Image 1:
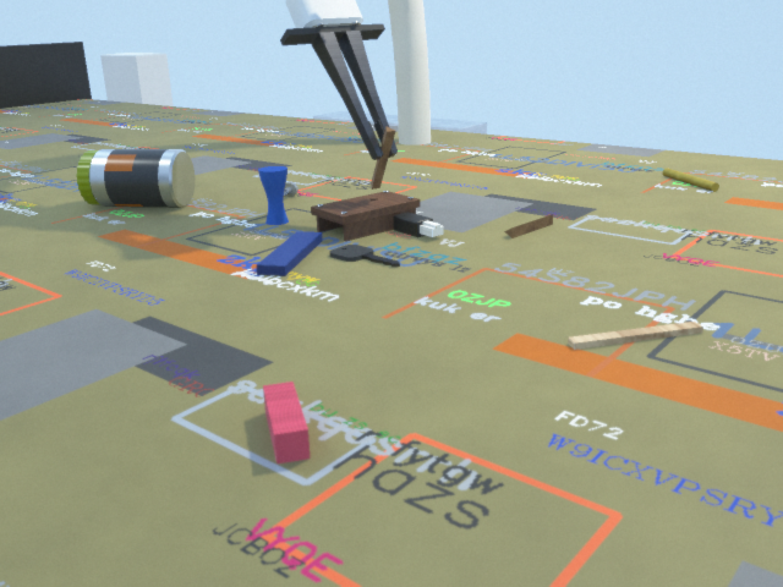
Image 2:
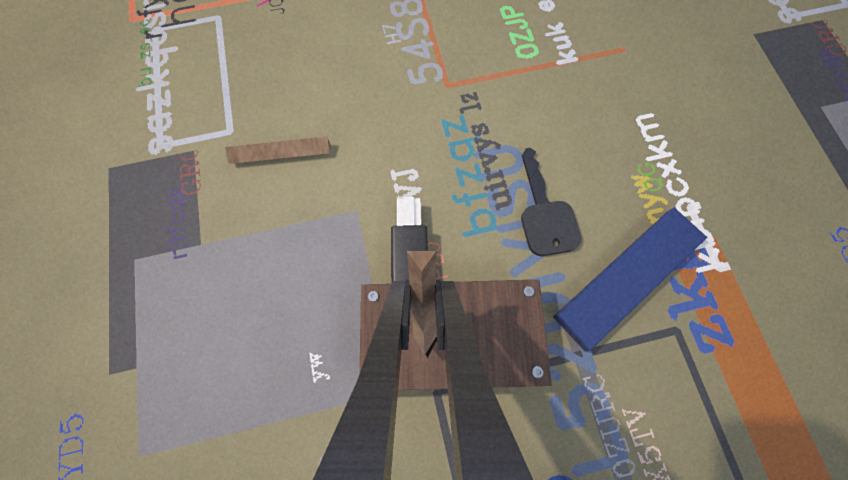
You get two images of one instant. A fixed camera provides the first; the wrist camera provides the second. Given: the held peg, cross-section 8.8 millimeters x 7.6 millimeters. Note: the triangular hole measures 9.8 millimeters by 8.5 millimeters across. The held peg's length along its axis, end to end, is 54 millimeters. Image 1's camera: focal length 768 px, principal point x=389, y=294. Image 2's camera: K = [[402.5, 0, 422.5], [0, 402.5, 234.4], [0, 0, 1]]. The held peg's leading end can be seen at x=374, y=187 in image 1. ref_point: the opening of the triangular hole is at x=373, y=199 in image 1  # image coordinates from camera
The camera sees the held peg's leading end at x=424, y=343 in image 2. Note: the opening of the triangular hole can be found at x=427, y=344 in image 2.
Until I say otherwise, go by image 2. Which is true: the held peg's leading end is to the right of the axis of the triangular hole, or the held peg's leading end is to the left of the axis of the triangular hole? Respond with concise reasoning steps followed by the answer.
Tip at x=424, y=343, triangular hole at x=427, y=344
Gap along the axis ≈ 10.4 mm
Pushed straight in, it lands at x=424, y=344
Its miss has a component of 2.6 px to the left
Scale that way ≈ 2.38 px/mm
Offset = 2.6 / 2.38 = 1.1 mm
Answer: Left

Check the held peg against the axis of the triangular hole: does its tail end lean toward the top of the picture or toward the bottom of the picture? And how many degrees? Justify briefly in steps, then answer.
Tip at x=424, y=343
50 mm back along its center line: x=421, y=265
If it were straight, that would be at x=423, y=335
The difference has a component of 71.9 px toward the top of the picture
At about 3.45 px/mm, that's 71.9 / 3.45 = 20.8 mm
Its tail end leans asin(20.8 / 50) = 25° that way, so its tip points toward the bottom of the picture
Answer: 25° up
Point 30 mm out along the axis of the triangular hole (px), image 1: x=372, y=163
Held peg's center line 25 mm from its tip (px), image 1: x=381, y=161
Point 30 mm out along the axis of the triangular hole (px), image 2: x=427, y=340
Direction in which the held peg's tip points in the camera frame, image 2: [0.02, 0.67, 0.74]
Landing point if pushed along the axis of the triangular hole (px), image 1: x=374, y=199

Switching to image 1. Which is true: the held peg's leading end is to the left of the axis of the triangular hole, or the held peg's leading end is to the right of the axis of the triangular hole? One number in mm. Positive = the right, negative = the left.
+0.9

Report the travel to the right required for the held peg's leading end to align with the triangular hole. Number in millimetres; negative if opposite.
-0.9

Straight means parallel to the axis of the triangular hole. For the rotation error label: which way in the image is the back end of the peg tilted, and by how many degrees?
Right, 15°

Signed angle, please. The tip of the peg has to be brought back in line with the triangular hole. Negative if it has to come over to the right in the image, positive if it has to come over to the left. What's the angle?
-15°

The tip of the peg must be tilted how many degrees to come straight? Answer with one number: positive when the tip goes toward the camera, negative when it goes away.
+20°

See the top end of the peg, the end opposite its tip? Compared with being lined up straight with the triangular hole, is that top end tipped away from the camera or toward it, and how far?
Toward the camera, 20 degrees.
